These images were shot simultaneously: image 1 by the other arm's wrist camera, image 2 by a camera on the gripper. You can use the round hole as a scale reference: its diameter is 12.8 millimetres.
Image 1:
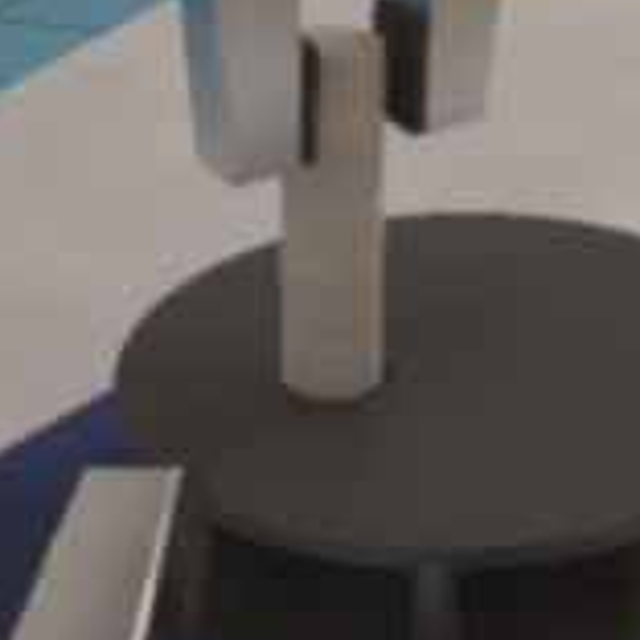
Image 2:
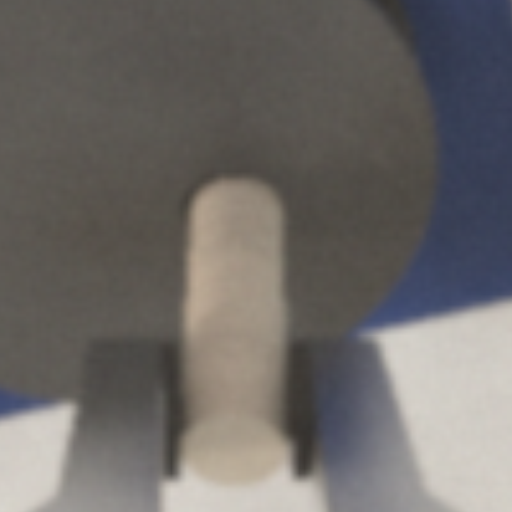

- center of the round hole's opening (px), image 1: (342, 375)
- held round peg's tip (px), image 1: (332, 374)
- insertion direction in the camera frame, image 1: [0.01, 0.90, 0.44]
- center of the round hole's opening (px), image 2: (227, 210)
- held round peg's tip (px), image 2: (236, 213)
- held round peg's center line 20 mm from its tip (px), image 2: (235, 309)
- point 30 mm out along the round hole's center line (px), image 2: (235, 360)
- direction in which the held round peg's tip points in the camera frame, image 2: [0.04, -0.61, 0.79]
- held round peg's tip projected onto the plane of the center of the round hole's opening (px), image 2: (236, 211)
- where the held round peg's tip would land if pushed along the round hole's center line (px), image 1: (333, 377)
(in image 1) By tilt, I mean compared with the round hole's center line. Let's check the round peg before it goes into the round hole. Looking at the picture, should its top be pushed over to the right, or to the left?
Left
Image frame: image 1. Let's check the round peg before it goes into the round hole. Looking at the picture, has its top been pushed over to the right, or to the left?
Right
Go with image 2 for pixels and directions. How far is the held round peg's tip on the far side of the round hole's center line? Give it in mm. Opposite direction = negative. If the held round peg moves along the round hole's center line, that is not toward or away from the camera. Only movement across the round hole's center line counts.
0.3
